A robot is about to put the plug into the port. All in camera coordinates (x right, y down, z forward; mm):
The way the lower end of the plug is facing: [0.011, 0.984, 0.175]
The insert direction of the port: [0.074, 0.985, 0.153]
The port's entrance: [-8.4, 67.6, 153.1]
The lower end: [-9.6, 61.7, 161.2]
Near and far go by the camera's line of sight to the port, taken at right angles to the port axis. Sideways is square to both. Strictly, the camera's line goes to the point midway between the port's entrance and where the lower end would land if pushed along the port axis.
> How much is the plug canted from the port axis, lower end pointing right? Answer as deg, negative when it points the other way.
-3

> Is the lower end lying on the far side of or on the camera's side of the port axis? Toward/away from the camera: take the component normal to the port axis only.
far side

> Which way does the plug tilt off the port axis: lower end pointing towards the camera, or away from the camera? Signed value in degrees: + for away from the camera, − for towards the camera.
+2
